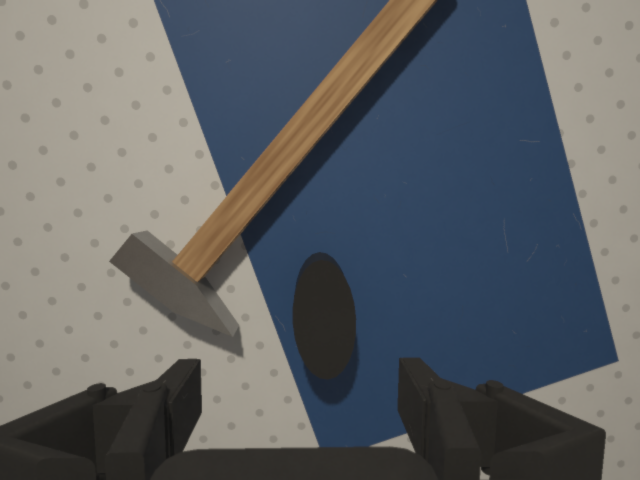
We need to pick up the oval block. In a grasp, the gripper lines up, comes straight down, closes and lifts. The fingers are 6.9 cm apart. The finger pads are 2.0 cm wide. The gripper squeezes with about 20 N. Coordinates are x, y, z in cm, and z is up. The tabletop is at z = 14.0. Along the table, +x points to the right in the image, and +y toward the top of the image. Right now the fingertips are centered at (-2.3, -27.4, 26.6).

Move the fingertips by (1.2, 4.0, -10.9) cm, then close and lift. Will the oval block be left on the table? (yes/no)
yes

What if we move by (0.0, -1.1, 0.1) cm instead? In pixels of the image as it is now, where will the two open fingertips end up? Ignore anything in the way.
(202, 416) and (397, 413)

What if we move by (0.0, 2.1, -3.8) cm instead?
(223, 298) and (378, 298)

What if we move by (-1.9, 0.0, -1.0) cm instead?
(157, 372) and (341, 371)

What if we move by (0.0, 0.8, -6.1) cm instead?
(234, 311) and (370, 311)

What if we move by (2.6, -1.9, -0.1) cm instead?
(278, 432) and (467, 430)

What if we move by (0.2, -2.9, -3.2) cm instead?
(228, 413) and (384, 411)

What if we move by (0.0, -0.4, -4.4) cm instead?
(228, 346) and (375, 345)

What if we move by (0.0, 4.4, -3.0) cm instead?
(218, 249) and (383, 250)
